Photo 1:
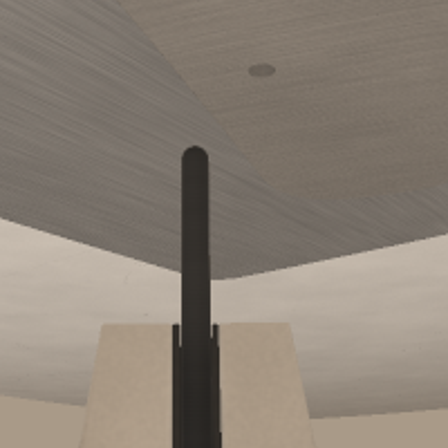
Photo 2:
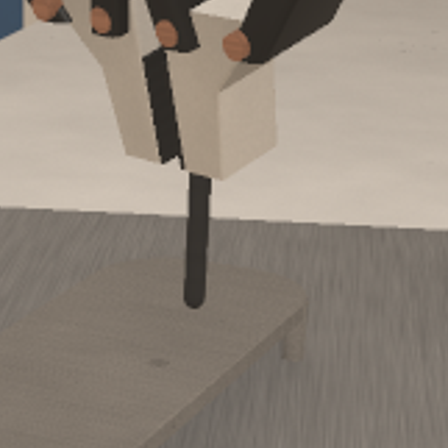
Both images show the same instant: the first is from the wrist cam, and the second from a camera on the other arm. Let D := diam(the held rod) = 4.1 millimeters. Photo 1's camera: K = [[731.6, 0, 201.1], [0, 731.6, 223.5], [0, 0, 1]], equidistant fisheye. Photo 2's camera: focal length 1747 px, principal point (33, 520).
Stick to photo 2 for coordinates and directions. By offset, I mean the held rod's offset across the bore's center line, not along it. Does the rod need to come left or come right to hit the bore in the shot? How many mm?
Left, 6 mm
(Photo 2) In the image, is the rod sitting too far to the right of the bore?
Yes
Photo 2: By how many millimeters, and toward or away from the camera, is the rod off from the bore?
9 mm toward the camera.
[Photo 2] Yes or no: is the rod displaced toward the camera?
Yes
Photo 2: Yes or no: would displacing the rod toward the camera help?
No
